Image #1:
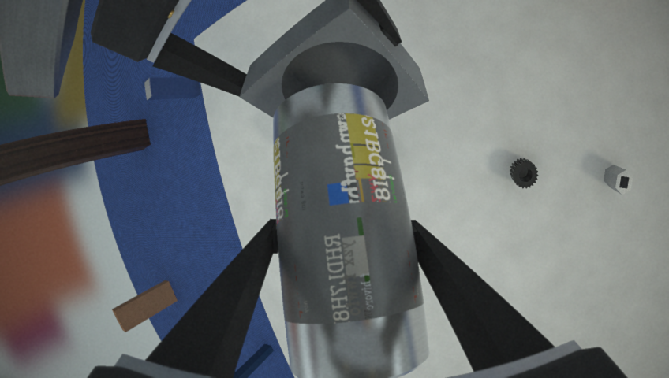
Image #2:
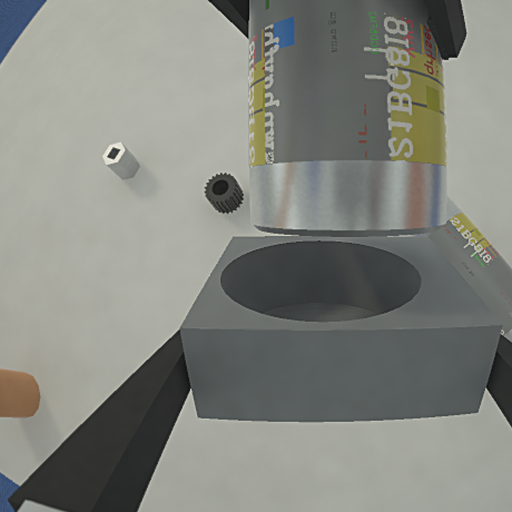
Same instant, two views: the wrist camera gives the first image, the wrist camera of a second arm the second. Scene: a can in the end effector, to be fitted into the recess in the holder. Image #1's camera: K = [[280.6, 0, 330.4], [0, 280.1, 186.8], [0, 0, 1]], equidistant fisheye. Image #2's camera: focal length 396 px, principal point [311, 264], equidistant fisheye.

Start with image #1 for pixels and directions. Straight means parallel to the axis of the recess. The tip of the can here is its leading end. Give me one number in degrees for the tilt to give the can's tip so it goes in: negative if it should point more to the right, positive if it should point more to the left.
-8°
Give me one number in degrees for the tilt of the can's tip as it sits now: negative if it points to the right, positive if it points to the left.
+8°
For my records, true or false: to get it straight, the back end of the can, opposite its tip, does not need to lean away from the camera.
True
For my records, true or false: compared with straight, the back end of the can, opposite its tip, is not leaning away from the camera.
False
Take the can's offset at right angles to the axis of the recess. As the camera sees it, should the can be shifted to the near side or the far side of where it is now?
the near side
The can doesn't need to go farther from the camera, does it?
No, it doesn't.
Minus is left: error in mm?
-5.6 mm
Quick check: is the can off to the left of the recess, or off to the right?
It's off to the left.
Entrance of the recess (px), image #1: [339, 90]
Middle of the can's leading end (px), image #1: [329, 118]
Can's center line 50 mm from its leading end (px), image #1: [340, 200]
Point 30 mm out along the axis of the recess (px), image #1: [339, 128]
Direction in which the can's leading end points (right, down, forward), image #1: [-0.11, -0.93, 0.34]
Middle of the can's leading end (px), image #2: [348, 225]
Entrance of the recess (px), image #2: [320, 271]
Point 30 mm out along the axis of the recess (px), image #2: [321, 186]
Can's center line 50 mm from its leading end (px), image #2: [346, 80]
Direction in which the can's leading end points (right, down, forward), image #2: [0.02, 0.98, 0.19]
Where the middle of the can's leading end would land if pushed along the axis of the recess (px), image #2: [346, 269]
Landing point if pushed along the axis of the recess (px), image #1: [330, 98]
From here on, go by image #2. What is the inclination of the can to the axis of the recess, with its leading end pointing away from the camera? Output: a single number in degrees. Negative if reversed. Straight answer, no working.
-11
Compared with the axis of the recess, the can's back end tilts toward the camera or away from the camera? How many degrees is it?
Away, 11°
